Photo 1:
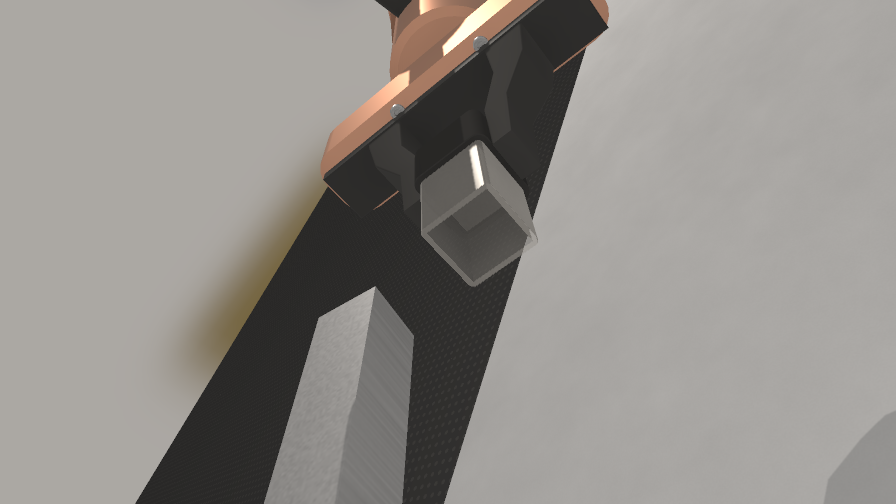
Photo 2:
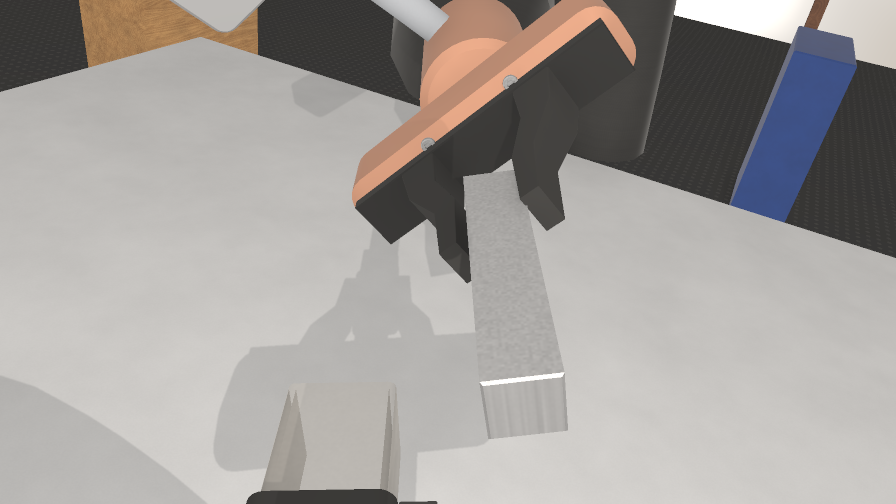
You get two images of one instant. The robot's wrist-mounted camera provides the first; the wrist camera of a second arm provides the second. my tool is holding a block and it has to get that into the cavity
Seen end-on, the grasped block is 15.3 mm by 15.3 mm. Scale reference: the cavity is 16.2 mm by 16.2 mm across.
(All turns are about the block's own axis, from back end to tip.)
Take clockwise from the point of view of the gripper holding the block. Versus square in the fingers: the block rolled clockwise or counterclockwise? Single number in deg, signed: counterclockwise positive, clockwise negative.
31

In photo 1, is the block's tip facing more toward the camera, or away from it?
away

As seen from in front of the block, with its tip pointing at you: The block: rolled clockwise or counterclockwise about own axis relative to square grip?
clockwise
